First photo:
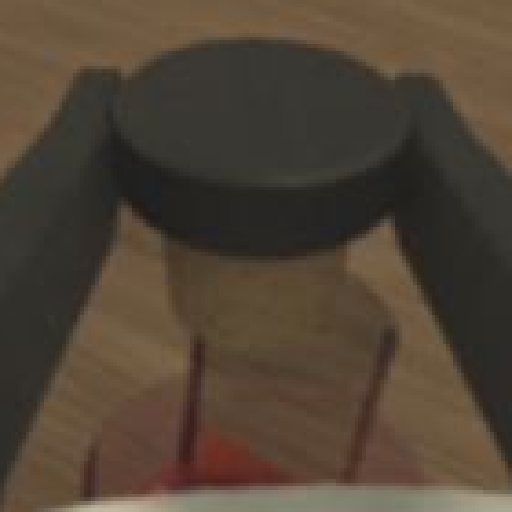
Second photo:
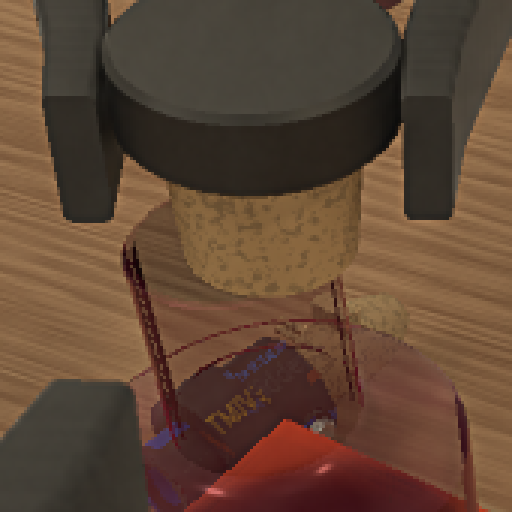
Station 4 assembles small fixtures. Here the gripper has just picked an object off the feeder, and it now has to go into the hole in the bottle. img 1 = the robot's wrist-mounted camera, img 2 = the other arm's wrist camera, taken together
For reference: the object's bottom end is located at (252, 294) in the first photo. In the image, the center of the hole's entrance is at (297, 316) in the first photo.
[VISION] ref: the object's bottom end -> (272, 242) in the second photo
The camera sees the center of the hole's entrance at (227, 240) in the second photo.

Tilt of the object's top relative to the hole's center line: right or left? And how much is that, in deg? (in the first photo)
left, 5°
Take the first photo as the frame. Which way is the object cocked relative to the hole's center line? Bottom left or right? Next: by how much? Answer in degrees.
right, 5°
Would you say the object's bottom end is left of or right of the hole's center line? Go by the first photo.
left
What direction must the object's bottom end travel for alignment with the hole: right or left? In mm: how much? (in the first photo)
right, 7.0 mm
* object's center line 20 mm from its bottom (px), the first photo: (258, 179)
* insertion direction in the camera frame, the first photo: [-0.10, 0.87, 0.48]
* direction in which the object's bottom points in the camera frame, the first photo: [-0.02, 0.87, 0.49]
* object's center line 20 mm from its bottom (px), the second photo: (260, 120)
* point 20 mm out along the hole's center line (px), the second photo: (200, 120)
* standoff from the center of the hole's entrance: 1.2 mm
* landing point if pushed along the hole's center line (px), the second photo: (273, 249)
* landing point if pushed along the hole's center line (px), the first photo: (251, 300)
